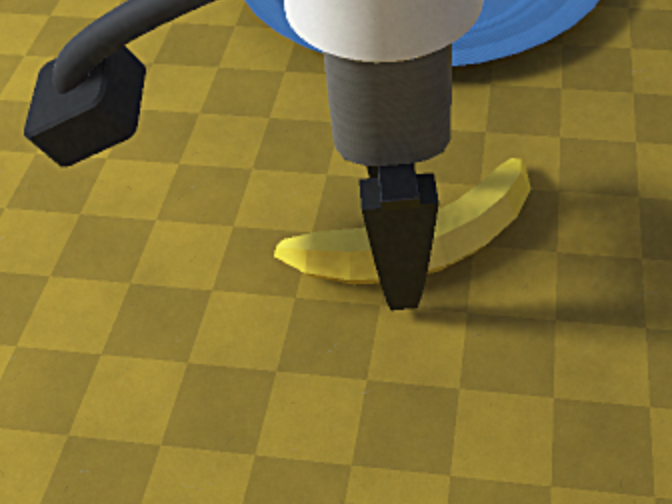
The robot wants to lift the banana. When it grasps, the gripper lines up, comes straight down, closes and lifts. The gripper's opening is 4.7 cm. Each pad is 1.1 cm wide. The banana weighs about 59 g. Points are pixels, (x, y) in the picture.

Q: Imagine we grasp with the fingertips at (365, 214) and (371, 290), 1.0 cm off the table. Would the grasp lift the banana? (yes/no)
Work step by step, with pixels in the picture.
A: Way in: clear.
The fingers overlap it by 1.5 cm from their tips.
Width at the pads: 2.9 cm
Once gripped, the pads press on it head-on.
Weight: about 59 g
Center of mass: (425, 232), 3.1 cm horizontally from the middle of where it's gripped
The pads can hold that.
Answer: yes
